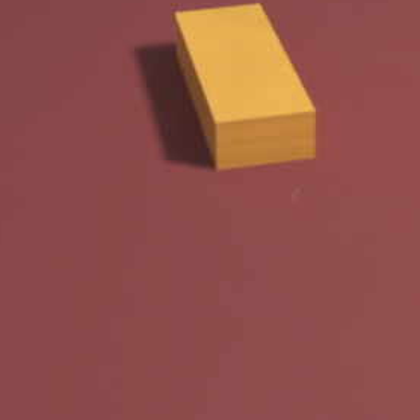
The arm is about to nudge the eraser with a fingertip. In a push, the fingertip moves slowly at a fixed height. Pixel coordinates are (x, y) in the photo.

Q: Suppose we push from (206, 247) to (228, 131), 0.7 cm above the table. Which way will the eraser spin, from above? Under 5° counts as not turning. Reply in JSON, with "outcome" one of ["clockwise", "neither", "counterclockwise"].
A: {"outcome": "neither"}
